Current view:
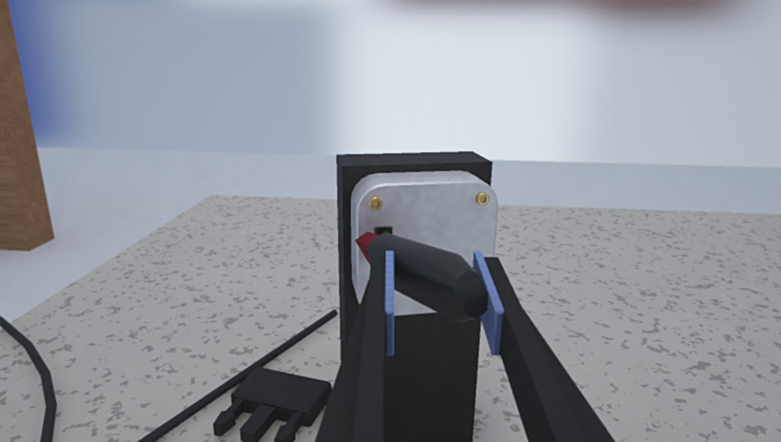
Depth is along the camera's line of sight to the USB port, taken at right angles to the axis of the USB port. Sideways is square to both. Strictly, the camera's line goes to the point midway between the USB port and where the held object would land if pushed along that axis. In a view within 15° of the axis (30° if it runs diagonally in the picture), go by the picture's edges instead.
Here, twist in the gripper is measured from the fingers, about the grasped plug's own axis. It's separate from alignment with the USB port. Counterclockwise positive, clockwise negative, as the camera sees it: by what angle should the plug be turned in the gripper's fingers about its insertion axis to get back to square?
-31°
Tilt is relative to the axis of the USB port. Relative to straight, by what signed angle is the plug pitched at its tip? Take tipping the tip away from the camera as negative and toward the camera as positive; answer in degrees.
-5°
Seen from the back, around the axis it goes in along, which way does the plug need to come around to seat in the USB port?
Clockwise
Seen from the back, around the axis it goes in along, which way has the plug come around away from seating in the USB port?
Counterclockwise
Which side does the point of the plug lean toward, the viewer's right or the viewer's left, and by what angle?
The viewer's left, 17°
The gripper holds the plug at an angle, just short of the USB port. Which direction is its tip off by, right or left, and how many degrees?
Left, 17 degrees
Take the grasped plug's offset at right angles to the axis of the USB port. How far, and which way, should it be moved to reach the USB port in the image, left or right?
3.8 mm right
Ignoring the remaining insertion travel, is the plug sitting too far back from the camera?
No.
